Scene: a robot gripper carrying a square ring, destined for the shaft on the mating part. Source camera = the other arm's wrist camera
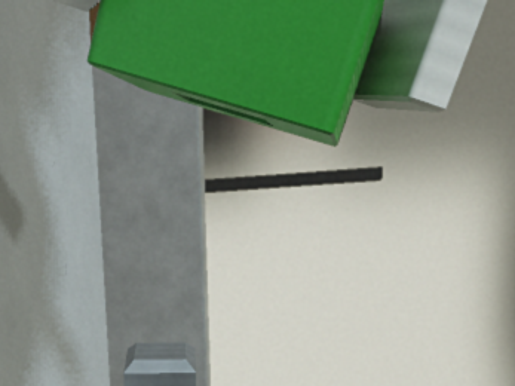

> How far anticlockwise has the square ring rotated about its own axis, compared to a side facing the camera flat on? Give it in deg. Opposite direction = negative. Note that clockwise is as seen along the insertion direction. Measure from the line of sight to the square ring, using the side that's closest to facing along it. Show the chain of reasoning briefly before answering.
Across its leading end, its midline runs from (117, 78) to (335, 142)
Square to the camera, that would run from (114, 76) to (334, 143)
So it's rolled about 10° clockwise
So: -10

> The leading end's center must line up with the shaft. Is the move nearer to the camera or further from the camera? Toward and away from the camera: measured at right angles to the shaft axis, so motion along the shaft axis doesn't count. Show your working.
Leading end at (224, 109), shaft at (160, 350)
Gap along the axis ≈ 32.4 mm
Pushed straight on, it lands at (220, 353)
Its miss has a component of 3.1 px nearer to the camera
Scale that way ≈ 2.38 px/mm
Offset = 3.1 / 2.38 = 1.3 mm
So: Further

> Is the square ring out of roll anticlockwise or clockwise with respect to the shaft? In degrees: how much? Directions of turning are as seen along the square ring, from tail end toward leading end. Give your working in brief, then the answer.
Across its leading end, its midline runs from (117, 78) to (335, 142)
Matched to the shaft, that would run from (113, 75) to (333, 143)
So it's rolled about 13° clockwise
So: Clockwise, 13 degrees

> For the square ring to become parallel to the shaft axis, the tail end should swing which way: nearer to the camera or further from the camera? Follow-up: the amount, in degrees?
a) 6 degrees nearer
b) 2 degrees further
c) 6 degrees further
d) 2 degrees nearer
a

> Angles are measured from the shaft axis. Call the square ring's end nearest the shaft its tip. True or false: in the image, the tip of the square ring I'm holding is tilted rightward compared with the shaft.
False

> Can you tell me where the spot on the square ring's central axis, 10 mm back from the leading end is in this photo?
(249, 23)

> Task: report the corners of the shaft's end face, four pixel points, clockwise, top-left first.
(136, 342), (185, 342), (185, 359), (133, 360)

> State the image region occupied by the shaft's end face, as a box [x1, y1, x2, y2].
[133, 342, 185, 360]

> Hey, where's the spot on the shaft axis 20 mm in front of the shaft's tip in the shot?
(157, 210)

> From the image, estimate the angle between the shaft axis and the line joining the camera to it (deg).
70 degrees

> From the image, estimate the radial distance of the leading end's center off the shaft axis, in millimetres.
8.8 mm
